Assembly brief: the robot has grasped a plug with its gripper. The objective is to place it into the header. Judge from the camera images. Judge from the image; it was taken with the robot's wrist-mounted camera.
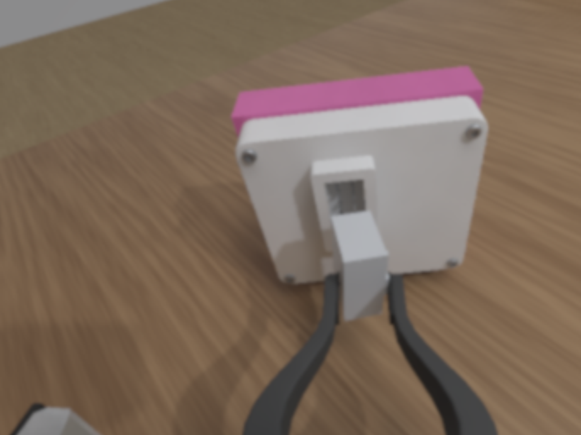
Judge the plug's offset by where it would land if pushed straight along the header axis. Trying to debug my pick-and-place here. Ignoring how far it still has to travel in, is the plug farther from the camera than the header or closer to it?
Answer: Farther
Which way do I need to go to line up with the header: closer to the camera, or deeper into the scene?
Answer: Closer to the camera.
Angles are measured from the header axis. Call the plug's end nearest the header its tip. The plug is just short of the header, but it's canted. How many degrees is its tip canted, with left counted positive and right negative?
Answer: +10°
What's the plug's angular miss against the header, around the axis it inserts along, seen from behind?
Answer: 5 degrees clockwise
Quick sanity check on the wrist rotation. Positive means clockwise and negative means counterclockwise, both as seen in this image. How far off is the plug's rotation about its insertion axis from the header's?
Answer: 5°
